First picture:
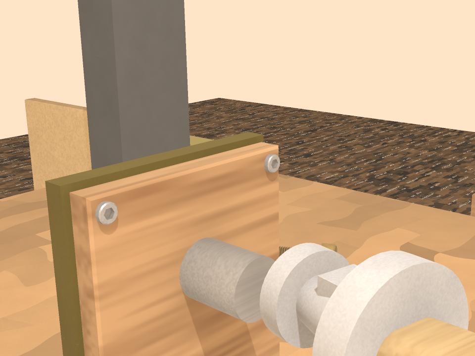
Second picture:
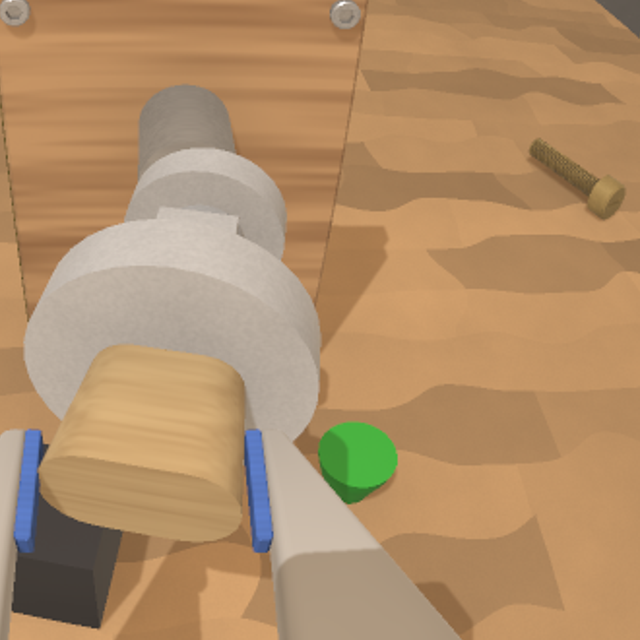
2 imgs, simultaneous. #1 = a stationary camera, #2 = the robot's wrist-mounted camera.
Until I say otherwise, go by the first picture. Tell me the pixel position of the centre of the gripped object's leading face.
(299, 290)

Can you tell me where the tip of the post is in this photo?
(258, 289)

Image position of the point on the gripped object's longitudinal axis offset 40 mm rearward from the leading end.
(396, 342)

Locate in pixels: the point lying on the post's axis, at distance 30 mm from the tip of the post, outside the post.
(334, 319)

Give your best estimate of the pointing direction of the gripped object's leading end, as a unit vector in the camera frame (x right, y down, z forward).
[-0.56, -0.21, 0.80]

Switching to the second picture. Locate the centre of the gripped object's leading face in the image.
(209, 214)

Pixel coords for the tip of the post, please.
(189, 185)

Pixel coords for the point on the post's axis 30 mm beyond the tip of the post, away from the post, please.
(196, 279)

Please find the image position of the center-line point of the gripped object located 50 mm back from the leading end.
(160, 410)

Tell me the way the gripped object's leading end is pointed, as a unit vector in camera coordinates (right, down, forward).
[0.21, -0.64, 0.74]

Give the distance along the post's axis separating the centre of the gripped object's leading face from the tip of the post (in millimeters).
14.3 mm

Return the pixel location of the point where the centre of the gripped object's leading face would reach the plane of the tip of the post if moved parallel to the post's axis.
(204, 173)

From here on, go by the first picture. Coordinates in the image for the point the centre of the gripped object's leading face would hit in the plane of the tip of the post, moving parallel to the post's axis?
(264, 277)

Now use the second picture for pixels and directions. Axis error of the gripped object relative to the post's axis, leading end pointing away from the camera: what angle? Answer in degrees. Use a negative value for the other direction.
+1.8

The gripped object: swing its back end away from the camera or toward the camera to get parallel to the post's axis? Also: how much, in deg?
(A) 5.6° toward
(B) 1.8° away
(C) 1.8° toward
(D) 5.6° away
B

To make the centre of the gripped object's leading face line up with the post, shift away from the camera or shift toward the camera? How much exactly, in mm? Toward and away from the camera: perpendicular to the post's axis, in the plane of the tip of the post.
away, 2.7 mm

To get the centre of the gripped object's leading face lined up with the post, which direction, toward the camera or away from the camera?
away
